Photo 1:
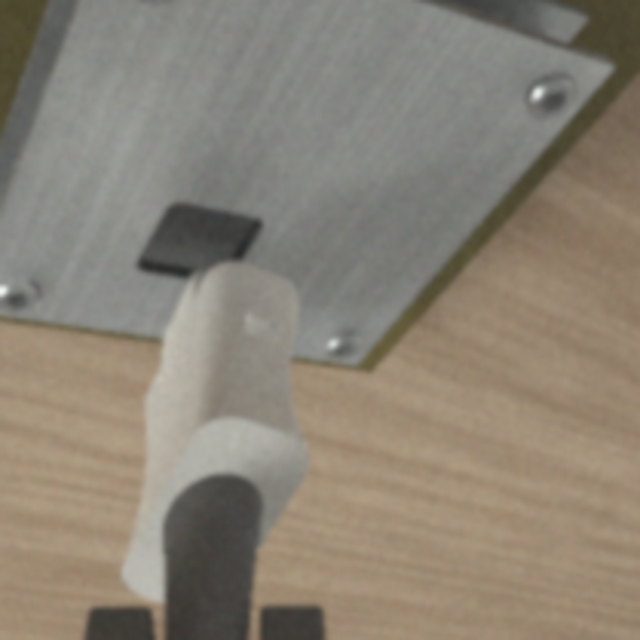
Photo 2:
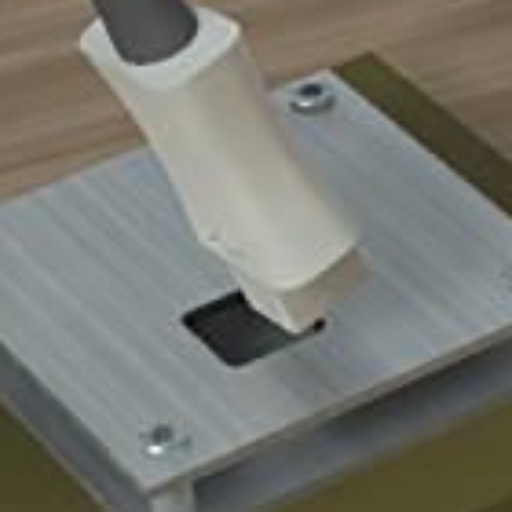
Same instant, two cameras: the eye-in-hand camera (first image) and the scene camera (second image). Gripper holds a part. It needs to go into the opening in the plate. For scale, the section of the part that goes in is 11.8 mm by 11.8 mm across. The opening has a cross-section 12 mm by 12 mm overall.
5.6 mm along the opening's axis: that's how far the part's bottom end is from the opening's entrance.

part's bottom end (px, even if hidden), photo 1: [220, 317]
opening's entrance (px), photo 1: [199, 245]
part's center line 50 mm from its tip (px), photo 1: [208, 609]
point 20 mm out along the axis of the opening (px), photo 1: [223, 373]
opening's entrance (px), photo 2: [252, 322]
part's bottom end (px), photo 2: [313, 292]
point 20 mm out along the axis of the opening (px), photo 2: [233, 180]
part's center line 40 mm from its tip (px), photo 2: [150, 24]
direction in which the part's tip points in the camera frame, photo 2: [0.46, 0.81, 0.36]
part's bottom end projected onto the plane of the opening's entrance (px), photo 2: [318, 332]
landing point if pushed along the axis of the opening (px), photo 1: [214, 284]

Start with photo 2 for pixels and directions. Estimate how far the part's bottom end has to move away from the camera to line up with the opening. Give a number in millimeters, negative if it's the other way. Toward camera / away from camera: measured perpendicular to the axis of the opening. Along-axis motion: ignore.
+4

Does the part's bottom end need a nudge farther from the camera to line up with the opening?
yes

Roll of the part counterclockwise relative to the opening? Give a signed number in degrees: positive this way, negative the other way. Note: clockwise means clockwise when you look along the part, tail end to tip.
-0.3

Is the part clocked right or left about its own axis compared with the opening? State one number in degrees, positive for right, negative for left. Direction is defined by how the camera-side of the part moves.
-0.3

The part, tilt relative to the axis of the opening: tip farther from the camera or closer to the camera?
closer

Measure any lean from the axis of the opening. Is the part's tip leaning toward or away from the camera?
It's leaning toward the camera.

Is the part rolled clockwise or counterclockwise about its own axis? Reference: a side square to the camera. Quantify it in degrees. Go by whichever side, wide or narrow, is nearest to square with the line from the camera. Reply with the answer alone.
counterclockwise, 13.7°

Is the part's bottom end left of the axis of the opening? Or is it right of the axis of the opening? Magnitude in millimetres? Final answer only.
right, 7 mm

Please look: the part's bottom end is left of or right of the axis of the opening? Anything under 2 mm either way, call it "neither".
right

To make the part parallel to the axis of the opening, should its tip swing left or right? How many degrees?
left, 21.3°

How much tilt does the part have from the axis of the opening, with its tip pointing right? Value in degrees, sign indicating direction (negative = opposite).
+21.3

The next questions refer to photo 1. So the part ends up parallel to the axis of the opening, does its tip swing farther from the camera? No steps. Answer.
no
